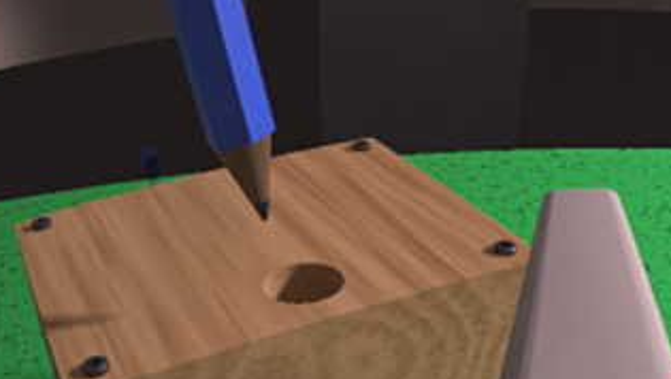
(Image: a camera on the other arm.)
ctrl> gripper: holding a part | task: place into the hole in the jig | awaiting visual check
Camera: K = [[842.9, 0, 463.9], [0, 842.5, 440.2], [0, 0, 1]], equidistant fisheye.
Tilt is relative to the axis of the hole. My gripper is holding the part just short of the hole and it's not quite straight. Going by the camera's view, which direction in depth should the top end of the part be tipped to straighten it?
Toward the camera
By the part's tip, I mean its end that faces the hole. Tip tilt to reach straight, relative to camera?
4° away from the camera.
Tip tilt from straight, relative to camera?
4° toward the camera.
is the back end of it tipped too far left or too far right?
left
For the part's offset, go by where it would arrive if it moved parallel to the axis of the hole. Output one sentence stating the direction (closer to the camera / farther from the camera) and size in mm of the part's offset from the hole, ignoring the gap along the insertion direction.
The part is 5 mm closer to the camera.
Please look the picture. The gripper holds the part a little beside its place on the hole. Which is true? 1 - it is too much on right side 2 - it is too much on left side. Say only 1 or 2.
2
